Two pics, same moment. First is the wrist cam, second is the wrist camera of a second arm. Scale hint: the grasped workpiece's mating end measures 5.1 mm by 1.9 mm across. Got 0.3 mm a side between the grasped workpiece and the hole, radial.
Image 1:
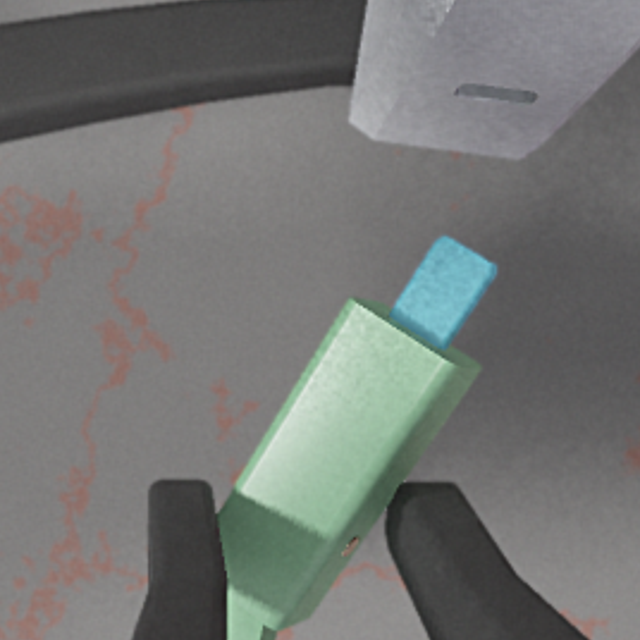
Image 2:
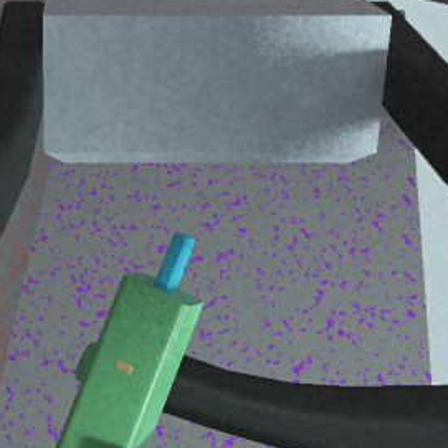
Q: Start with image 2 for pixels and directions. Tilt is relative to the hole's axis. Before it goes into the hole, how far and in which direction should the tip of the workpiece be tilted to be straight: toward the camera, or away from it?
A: 24° toward the camera

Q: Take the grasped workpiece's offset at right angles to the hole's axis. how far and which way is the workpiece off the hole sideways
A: 2.5 mm right

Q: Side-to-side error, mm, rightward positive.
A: 2.5 mm

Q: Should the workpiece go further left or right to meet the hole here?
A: left

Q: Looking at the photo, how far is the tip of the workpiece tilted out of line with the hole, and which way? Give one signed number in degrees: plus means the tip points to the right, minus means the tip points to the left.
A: 19°

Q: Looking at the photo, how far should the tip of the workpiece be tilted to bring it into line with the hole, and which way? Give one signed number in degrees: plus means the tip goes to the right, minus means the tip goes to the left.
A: -19°

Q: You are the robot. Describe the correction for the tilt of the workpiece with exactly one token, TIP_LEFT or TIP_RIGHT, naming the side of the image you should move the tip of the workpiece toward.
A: TIP_LEFT
